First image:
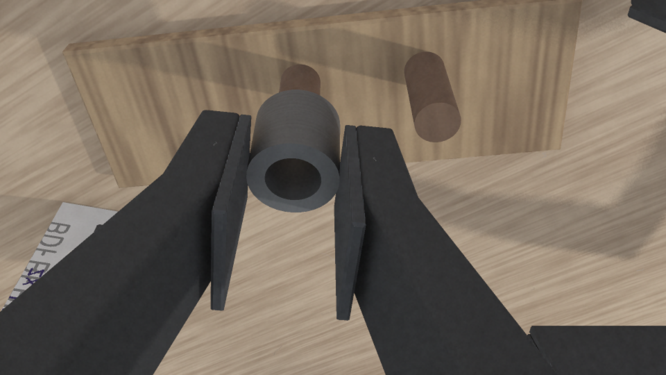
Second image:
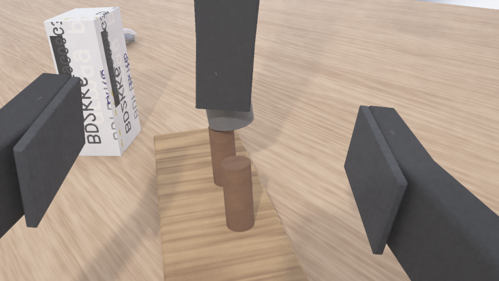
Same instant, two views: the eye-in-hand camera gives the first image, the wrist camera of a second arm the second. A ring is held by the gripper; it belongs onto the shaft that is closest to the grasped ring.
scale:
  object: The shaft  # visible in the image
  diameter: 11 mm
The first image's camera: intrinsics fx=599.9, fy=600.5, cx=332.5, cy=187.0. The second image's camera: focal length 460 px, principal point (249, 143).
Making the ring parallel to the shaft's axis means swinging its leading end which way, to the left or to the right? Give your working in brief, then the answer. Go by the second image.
Leading end at (231, 121)
10 mm back along its center line: (227, 99)
If it were straight, that would be at (229, 99)
The difference has a component of 2.2 px to the left
At about 2.39 px/mm, that's 2.2 / 2.39 = 0.9 mm
Its tail end leans asin(0.9 / 10) = 5° that way, so its leading end points to the right
Final answer: left

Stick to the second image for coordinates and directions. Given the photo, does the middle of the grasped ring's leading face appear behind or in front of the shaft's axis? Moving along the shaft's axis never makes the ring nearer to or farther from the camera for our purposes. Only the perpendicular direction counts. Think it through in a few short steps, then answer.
The second image: leading end at (231, 121), shaft at (220, 126)
The first image: leading end at (298, 124), shaft at (295, 136)
Let g be the gap along the axis, d the offset away from the second image's camera, and s the offset to the right in the second image
s ≈ 4.7 mm
In the second image it looks 1.7 mm out along the axis: 0.92 g + 0.4 d - 0.01 s = 1.7
In the first image it looks 0.4 mm across the axis (right is positive): -1.0 d - 0.09 s = 0.4
Solving: g = 2.3 mm, d = -0.8 mm
Final answer: in front

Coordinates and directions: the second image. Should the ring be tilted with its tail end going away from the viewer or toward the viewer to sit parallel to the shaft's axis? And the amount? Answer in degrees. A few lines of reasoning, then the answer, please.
If it were straight, the ring would be seen about 67° from end-on
It's seen about 67° from end-on
Its tail end leans 67 - 67 = 0°
Final answer: 0°

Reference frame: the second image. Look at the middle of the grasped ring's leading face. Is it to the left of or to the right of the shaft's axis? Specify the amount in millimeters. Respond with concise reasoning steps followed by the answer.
Leading end at (231, 121), shaft at (220, 126)
Gap along the axis ≈ 2.2 mm
Pushed straight on, it lands at (231, 126)
Its miss has a component of 11.0 px to the right
Scale that way ≈ 2.32 px/mm
Offset = 11.0 / 2.32 = 4.7 mm
Final answer: right, 4.7 mm
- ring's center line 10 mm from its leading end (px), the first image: (295, 151)
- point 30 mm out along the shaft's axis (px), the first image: (287, 217)
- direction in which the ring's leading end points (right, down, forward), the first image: [0.01, -0.68, 0.73]
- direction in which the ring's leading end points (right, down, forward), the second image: [0.15, 0.89, 0.43]
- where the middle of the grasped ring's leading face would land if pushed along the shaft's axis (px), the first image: (298, 119)
